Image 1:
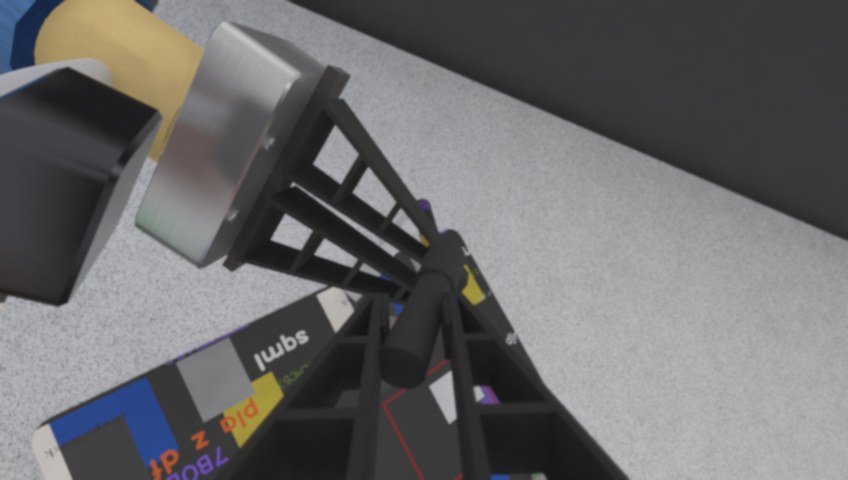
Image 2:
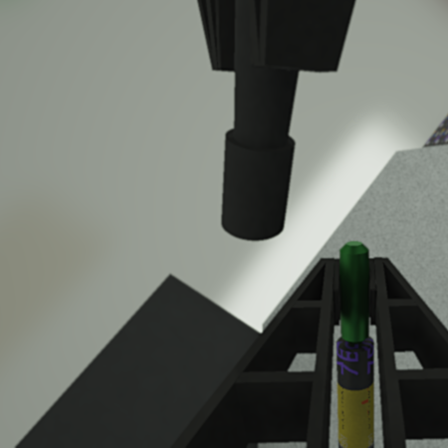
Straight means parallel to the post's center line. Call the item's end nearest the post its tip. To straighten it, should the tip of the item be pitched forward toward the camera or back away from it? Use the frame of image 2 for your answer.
The tip should be pitched forward toward the camera.
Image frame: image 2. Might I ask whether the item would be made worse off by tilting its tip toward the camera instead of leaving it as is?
No
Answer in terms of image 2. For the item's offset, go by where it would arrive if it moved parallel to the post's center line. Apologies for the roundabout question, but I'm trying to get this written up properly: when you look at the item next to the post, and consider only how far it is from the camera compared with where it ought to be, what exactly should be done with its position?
Move it farther from the camera
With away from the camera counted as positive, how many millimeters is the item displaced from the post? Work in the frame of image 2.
-15.0 mm
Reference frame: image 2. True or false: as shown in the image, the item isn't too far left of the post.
False
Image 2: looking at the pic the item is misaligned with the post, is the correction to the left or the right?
to the right
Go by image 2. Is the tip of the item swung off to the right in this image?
No.
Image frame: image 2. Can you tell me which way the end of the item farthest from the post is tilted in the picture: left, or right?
Right
